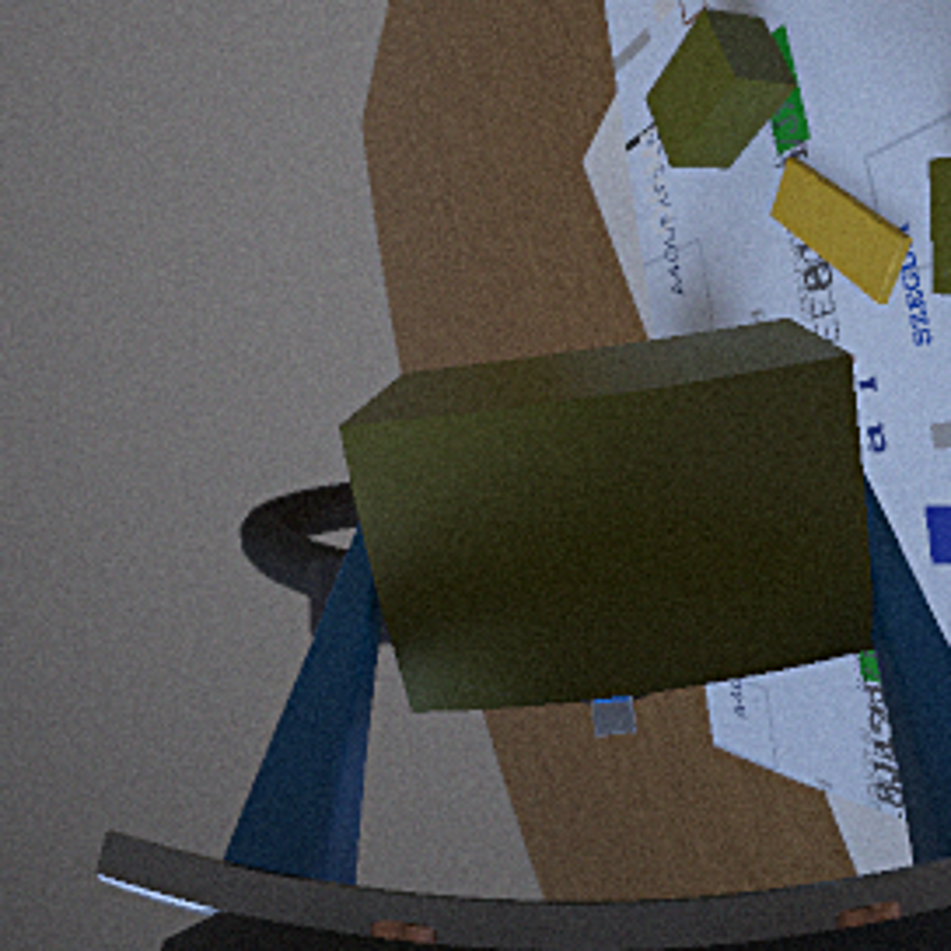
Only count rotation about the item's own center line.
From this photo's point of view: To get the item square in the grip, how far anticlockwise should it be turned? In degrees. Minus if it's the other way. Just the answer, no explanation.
-7
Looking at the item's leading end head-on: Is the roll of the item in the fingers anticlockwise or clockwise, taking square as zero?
clockwise
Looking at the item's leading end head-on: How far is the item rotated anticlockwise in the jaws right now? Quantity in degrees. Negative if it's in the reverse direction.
-7
